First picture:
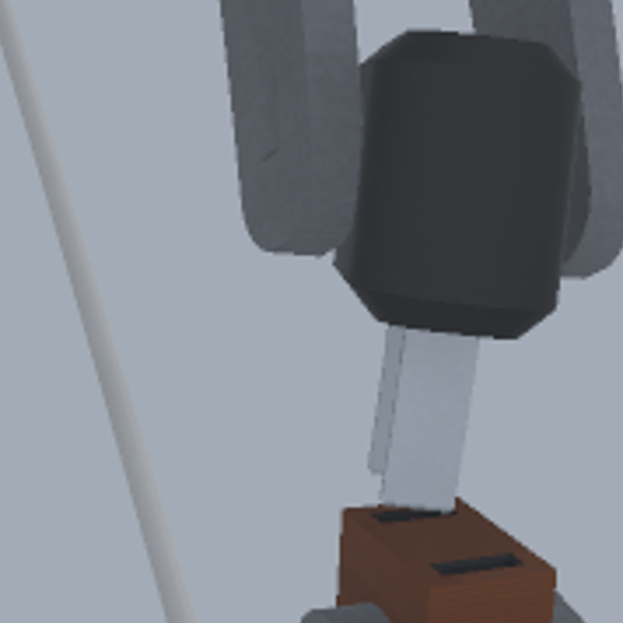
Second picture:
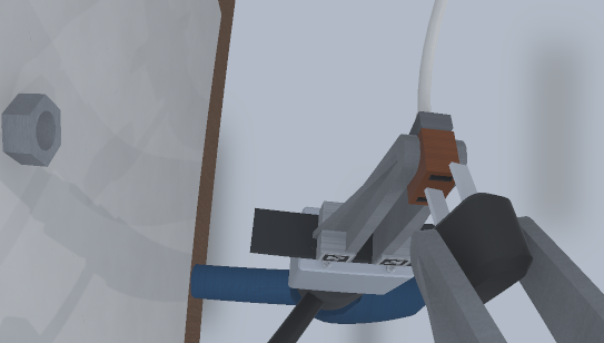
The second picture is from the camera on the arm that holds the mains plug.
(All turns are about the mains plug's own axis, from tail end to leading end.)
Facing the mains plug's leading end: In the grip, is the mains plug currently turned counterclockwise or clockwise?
Counterclockwise
